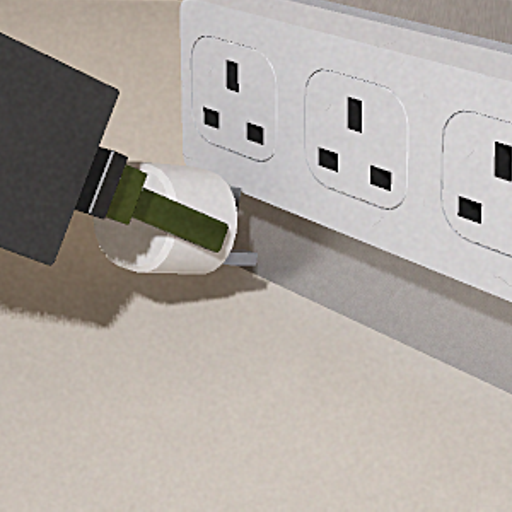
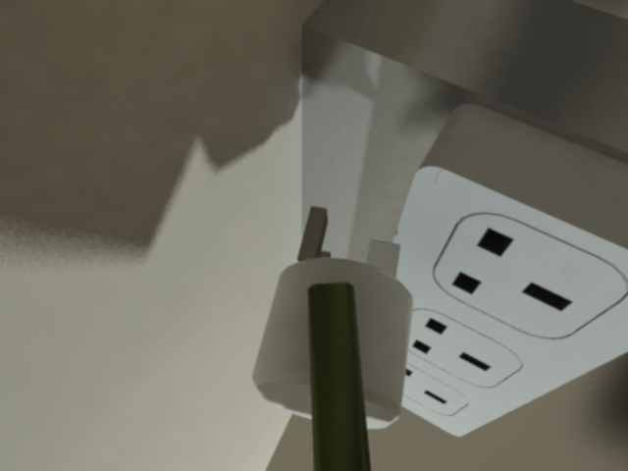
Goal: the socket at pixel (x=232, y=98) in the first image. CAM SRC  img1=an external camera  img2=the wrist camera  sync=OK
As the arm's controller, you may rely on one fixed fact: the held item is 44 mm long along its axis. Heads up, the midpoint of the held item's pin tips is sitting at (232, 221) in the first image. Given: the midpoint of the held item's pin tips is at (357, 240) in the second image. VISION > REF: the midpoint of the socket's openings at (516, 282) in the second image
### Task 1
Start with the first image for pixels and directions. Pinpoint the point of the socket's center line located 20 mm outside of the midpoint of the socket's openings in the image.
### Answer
(185, 110)
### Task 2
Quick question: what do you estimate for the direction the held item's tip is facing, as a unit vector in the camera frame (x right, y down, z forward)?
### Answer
[0.74, 0.15, 0.66]
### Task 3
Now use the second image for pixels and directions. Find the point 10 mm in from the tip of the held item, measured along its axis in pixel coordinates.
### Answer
(350, 273)
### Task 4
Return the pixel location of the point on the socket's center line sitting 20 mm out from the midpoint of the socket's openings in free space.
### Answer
(488, 352)
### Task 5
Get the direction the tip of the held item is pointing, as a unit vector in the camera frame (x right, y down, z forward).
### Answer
[0.21, -0.84, 0.49]
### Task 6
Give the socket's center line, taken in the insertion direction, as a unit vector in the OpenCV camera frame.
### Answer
[0.50, -0.74, 0.45]
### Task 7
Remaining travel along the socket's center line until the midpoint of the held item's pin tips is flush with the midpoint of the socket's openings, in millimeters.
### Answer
5.9 mm
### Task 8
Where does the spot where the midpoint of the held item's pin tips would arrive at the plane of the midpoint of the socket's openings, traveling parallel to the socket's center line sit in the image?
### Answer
(367, 224)
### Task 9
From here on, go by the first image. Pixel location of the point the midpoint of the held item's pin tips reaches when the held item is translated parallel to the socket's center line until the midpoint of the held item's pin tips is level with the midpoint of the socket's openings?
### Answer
(246, 217)
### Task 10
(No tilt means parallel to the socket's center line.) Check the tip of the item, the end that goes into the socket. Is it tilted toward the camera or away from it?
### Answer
Away from it
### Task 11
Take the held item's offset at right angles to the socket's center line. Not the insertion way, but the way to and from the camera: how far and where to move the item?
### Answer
11.3 mm closer to the camera
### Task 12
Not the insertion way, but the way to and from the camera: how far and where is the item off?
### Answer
11.3 mm too far from the camera
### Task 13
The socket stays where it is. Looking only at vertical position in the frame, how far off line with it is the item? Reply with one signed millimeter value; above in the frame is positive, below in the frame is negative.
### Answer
-38.7 mm
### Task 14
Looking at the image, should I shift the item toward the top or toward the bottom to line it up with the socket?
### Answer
Shift it toward the top of the image.
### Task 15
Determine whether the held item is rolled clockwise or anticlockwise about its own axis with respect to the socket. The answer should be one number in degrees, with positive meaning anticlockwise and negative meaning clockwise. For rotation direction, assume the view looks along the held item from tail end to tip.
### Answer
5.2
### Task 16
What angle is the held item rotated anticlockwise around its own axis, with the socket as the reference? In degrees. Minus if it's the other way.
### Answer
5.2
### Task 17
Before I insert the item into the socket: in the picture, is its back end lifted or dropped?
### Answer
Lifted
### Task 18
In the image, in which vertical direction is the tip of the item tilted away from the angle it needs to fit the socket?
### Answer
Down
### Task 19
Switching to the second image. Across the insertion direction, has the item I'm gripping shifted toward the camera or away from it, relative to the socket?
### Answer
It has shifted away from the camera.
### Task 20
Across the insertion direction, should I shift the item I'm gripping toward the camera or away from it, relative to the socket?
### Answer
I should shift it toward the camera.
